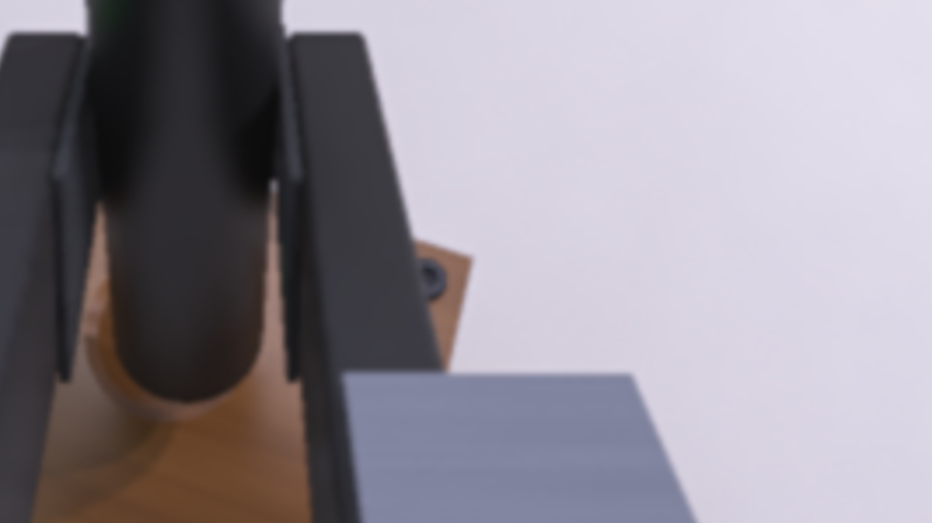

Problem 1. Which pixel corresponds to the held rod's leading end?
[188, 328]
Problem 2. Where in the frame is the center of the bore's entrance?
[170, 330]
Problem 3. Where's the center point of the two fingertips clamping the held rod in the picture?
[186, 111]
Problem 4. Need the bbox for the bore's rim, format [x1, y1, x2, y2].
[96, 259, 242, 408]
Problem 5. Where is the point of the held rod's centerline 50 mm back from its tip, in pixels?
[185, 80]
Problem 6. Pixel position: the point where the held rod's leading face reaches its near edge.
[194, 403]
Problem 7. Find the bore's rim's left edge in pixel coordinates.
[96, 337]
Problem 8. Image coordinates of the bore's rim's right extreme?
[242, 324]
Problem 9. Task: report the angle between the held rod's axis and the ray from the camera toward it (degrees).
28°
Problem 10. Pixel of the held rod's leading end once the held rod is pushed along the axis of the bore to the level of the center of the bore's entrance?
[189, 356]
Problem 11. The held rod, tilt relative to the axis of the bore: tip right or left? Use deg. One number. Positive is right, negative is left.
-1
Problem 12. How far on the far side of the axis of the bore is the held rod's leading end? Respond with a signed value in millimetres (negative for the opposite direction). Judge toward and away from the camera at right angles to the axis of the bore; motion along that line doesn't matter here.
-3.5
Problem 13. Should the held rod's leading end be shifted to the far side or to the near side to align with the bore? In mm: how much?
far side, 3.5 mm
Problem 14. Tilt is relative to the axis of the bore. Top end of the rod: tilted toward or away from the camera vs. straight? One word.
away
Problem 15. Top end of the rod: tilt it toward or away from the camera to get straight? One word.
toward
